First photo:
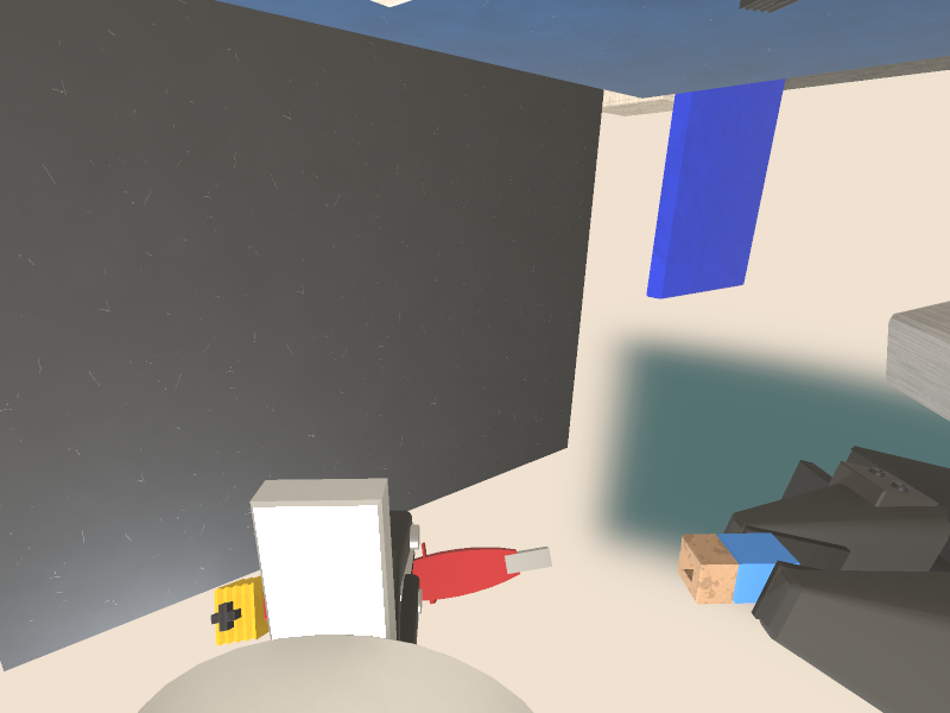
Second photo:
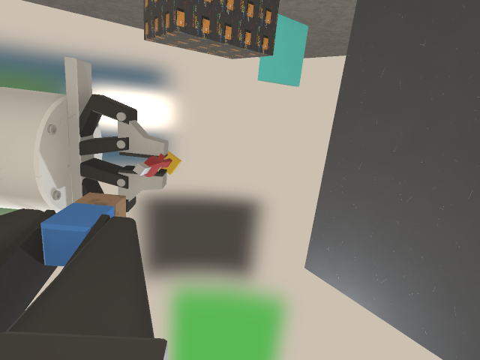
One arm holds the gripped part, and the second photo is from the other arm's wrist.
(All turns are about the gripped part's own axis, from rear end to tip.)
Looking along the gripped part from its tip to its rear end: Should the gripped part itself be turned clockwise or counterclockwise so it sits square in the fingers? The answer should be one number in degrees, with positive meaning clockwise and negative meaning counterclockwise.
-31
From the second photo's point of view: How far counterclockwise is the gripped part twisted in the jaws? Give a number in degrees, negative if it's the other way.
-31
